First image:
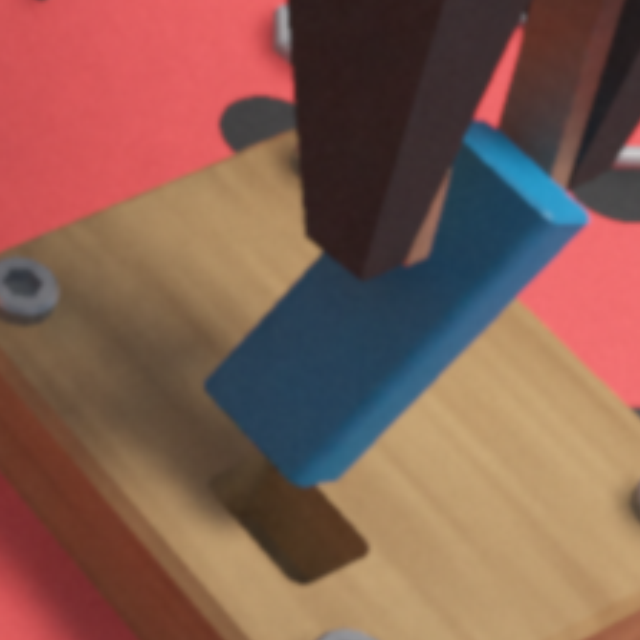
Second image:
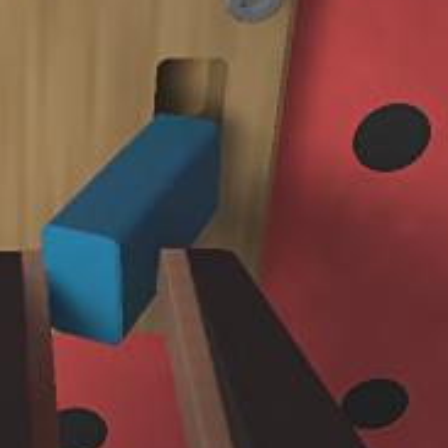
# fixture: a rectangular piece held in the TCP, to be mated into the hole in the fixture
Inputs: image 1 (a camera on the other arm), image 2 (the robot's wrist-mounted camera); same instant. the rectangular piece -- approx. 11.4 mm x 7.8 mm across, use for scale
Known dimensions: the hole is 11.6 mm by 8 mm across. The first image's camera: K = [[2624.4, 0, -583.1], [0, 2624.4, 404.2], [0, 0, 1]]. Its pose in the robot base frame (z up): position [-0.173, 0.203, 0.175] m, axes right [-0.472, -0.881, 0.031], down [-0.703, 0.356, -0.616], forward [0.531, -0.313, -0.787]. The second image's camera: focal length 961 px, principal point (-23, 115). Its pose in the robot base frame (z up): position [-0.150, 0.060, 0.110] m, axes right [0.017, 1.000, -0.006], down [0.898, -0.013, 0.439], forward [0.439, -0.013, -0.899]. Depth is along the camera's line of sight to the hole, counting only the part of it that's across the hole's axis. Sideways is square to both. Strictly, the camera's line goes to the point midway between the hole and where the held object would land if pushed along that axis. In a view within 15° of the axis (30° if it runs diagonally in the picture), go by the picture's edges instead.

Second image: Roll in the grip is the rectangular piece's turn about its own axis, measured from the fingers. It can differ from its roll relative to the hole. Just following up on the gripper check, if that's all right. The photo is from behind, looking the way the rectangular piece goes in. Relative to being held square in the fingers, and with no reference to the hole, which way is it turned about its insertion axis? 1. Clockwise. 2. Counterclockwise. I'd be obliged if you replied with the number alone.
2

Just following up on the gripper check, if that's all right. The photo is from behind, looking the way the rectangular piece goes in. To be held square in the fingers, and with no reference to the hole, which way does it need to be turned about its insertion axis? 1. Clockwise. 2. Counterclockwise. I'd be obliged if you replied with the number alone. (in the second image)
1

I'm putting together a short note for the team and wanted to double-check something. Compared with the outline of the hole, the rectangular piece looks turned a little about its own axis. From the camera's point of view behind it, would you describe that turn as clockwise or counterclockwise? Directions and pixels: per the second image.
Counterclockwise

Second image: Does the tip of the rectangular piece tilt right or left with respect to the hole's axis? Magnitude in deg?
Right, 27°

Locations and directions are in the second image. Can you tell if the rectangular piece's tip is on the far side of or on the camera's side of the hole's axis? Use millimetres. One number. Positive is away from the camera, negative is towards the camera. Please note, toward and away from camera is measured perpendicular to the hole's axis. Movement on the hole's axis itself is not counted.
+4.4

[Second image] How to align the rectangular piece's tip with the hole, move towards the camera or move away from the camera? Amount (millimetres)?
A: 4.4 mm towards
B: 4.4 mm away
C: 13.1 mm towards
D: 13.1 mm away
A

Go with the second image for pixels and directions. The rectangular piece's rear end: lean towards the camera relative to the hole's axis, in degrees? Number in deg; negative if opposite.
+15

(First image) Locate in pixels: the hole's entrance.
(288, 516)

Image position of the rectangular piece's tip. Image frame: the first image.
(268, 433)

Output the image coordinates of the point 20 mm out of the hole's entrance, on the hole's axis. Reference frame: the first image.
(369, 354)

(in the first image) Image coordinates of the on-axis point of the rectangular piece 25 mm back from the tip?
(492, 196)

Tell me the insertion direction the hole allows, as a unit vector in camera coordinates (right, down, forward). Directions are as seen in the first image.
[-0.03, 0.62, 0.79]

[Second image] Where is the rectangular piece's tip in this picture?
(186, 162)

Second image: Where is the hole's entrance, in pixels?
(189, 105)

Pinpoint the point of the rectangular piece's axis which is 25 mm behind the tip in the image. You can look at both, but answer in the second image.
(93, 272)

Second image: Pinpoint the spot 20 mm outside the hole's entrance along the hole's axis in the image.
(228, 195)

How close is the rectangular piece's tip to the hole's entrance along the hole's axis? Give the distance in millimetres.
4.3 mm

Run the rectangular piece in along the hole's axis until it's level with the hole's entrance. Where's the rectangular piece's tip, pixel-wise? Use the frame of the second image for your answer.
(180, 144)

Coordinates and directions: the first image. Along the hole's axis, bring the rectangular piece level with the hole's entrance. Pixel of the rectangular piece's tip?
(252, 466)

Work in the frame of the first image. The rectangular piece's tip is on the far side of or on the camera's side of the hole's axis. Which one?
Far side

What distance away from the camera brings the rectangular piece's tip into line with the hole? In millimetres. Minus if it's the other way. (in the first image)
-3.2

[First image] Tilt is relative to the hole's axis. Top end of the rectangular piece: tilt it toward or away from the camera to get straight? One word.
toward

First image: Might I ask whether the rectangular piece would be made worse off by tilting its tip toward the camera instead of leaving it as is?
Yes
